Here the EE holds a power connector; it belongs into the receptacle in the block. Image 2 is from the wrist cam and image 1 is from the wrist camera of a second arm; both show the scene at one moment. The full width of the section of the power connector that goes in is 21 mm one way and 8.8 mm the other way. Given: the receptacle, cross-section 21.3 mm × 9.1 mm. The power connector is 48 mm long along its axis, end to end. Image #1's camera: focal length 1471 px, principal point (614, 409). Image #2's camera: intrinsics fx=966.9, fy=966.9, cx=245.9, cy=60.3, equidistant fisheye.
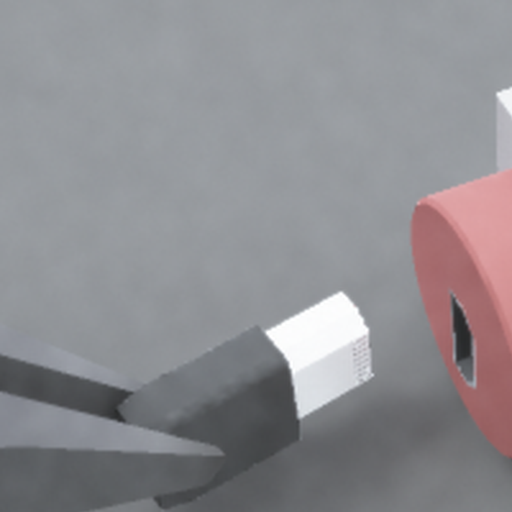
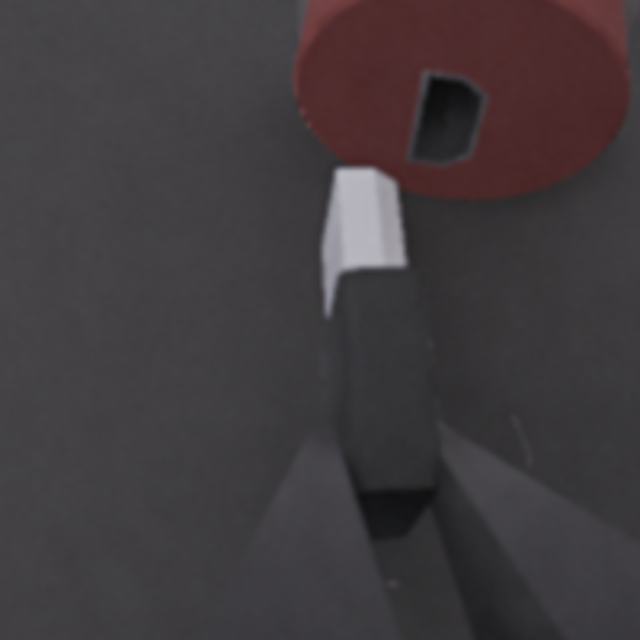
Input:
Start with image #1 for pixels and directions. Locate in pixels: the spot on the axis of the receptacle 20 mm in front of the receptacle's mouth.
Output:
(368, 380)
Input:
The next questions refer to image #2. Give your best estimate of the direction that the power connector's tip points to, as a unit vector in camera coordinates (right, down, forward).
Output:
[0.00, -0.73, 0.68]
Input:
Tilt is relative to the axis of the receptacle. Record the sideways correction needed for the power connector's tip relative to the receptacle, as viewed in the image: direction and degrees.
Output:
Right, 12°
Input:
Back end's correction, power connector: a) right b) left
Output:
b
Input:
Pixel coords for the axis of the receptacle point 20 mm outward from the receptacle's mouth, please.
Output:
(438, 226)
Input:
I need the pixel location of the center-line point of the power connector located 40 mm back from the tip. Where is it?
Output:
(379, 461)
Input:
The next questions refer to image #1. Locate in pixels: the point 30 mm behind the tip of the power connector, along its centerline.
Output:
(224, 413)
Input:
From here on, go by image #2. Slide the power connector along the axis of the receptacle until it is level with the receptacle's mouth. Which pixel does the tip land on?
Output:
(371, 121)
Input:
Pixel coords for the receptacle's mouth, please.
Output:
(447, 122)
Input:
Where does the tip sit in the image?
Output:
(358, 209)
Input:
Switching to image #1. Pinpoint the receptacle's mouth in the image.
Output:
(463, 344)
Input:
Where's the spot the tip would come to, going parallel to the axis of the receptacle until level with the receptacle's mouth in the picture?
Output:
(438, 310)
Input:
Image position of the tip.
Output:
(358, 340)
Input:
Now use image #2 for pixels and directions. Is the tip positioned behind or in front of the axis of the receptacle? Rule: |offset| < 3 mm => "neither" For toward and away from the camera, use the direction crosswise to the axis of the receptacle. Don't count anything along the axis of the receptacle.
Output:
neither
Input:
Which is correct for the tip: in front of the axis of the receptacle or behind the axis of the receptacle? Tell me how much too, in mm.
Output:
Behind, 2 mm
